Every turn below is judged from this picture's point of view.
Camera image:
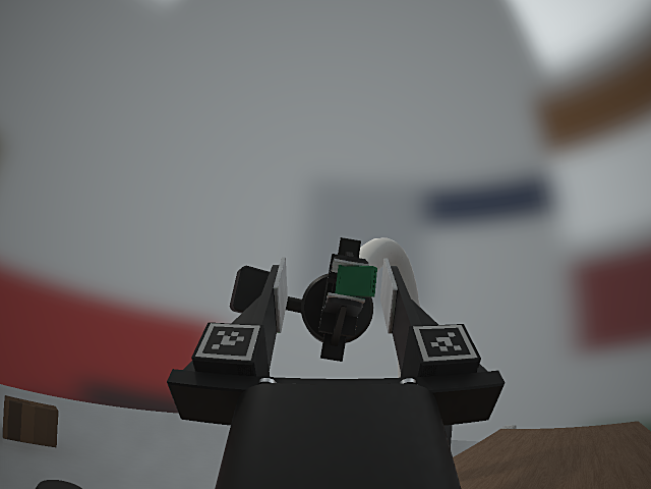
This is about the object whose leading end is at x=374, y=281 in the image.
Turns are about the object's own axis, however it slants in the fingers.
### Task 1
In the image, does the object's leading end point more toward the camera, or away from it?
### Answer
Toward
